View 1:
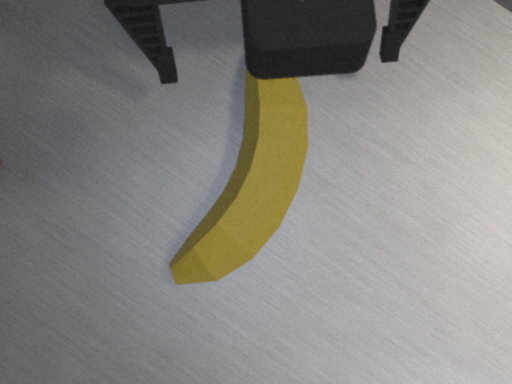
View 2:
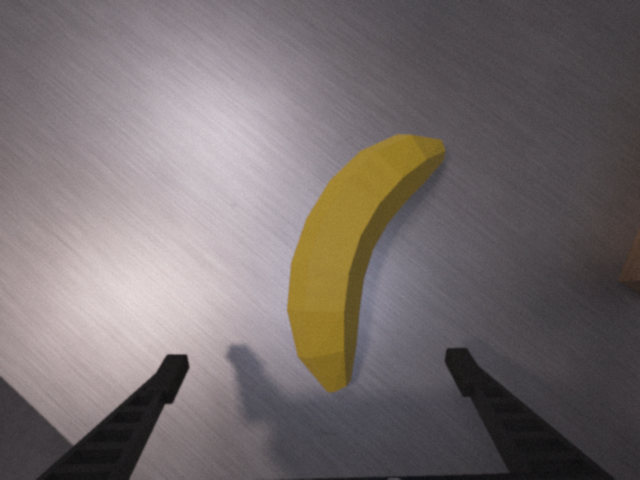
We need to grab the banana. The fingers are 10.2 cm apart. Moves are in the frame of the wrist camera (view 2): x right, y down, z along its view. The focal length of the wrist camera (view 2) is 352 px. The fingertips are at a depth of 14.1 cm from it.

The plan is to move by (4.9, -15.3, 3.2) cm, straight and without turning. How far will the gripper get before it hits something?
All the way

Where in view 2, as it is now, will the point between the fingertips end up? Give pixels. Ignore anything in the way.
(419, 24)

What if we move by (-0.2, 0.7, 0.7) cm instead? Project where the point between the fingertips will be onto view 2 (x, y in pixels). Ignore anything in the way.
(313, 369)

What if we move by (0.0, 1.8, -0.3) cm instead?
(317, 406)
